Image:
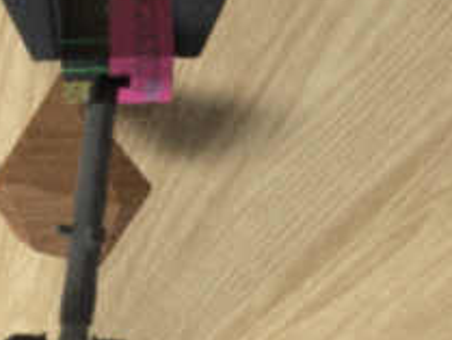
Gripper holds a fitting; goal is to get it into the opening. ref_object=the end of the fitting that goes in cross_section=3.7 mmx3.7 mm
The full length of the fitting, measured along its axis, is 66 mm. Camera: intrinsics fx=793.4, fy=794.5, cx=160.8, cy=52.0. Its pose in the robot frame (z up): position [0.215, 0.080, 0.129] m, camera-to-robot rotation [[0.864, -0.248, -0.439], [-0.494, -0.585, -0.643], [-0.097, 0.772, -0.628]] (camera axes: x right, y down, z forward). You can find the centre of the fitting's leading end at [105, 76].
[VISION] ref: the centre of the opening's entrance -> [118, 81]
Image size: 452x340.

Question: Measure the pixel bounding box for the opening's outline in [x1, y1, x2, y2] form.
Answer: [105, 74, 130, 89]

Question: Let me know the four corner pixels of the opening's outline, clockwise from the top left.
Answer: [105, 75], [130, 74], [130, 88], [106, 89]

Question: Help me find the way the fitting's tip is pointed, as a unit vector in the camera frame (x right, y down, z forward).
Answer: [0.07, -0.88, 0.46]

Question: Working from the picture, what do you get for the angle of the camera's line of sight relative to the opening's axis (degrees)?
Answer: 55.3°

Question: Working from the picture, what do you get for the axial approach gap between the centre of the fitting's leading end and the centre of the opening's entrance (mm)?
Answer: 1.5 mm

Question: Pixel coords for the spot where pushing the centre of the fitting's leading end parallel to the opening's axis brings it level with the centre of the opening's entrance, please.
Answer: [104, 68]

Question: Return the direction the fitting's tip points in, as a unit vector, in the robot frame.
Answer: [0.08, 0.18, -0.98]

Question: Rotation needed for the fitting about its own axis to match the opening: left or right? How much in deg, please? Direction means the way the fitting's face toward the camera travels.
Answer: Hard to tell from this view: probably between 40.0° left and 1.0° left. A closer look or another angle would help.

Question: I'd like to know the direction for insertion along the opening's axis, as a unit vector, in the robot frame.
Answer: [-0.11, 0.11, -0.99]

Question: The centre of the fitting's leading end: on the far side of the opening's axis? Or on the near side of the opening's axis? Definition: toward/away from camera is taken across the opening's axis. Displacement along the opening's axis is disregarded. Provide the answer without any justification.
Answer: Near side

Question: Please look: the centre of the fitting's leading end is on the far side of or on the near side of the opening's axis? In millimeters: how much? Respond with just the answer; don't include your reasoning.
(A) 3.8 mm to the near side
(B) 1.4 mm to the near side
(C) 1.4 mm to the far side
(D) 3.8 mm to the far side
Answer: A

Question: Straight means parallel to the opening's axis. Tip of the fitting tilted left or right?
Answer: Right

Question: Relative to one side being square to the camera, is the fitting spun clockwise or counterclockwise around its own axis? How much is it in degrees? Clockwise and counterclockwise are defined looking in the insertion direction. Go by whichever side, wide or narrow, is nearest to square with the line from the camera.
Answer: Hard to tell from this view: somewhere between 47.0° clockwise and 8.0° clockwise. I'd look again from closer, or from another side.

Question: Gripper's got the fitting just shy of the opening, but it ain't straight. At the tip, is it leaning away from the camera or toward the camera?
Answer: Toward

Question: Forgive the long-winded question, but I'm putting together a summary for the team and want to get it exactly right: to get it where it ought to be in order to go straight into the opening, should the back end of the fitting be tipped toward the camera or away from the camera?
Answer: Toward
